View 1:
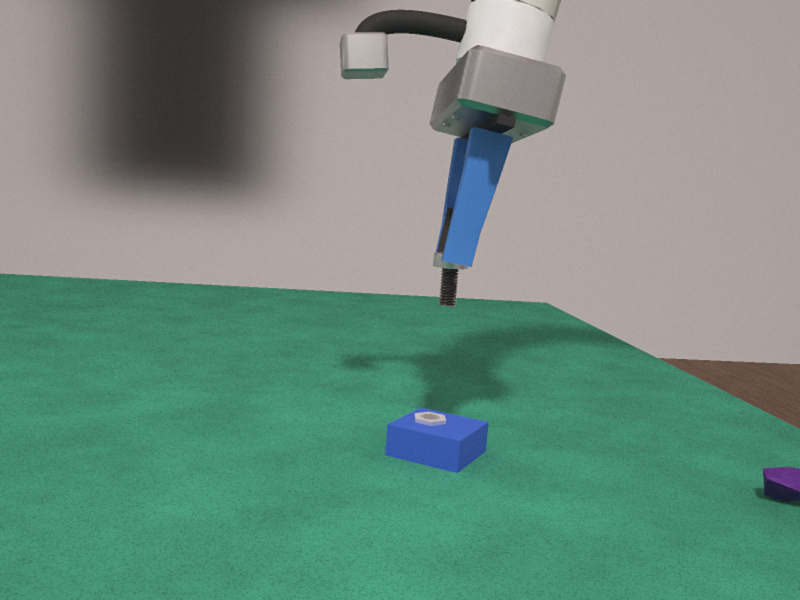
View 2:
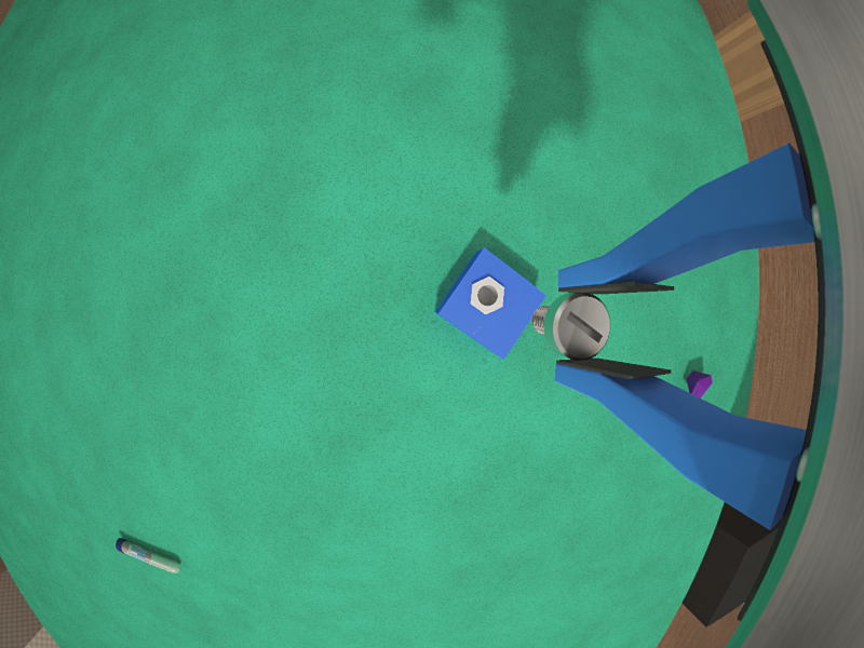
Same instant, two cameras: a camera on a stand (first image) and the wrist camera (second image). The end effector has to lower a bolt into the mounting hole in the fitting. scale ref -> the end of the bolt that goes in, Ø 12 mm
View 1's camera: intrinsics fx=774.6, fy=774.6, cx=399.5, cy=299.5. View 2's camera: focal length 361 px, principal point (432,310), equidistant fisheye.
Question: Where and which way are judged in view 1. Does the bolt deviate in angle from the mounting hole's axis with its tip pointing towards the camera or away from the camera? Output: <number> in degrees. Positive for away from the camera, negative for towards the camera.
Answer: 0
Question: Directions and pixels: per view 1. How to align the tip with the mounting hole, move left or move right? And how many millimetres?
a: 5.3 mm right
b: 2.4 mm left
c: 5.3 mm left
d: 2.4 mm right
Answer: c
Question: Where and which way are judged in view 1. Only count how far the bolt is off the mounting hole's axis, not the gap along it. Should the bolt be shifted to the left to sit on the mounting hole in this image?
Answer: Yes
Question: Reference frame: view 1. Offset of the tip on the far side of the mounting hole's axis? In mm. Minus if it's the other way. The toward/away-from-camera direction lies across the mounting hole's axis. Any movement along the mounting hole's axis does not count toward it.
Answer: -8.3
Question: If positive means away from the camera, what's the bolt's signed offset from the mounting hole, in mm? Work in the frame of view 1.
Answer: -8.3 mm
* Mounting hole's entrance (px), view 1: (430,416)
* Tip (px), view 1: (447,305)
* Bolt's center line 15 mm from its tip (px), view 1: (449,282)
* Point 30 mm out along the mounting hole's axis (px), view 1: (433,373)
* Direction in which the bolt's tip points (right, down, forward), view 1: [-0.07, 0.99, 0.14]
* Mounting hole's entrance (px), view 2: (487,295)
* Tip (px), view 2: (544,319)
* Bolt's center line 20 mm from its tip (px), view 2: (565,323)
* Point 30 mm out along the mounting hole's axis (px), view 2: (502,296)
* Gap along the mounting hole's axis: 77.8 mm
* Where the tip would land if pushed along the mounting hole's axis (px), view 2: (493,310)
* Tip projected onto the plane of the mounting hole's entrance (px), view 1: (437,421)
